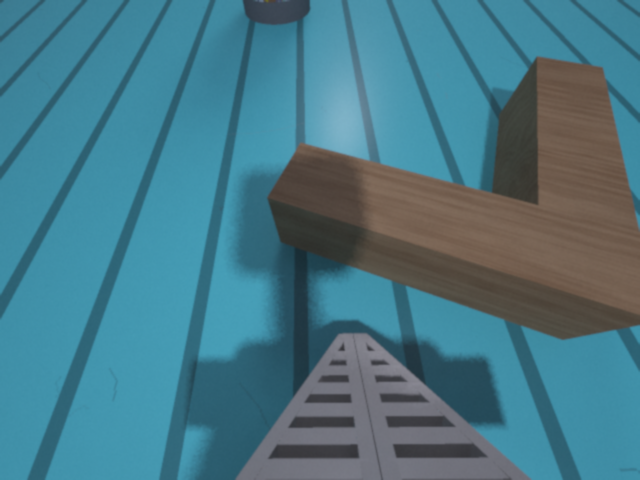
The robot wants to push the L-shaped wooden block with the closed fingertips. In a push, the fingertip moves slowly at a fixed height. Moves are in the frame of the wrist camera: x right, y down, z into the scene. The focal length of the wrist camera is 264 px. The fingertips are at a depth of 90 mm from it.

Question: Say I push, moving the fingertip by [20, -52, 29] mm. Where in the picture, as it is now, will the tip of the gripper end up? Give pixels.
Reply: [388, 199]

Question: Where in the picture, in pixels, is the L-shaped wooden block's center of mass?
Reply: [488, 195]

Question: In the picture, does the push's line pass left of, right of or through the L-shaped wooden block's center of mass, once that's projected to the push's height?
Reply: Left of it

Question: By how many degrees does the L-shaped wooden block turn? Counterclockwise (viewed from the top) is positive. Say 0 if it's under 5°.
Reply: -18
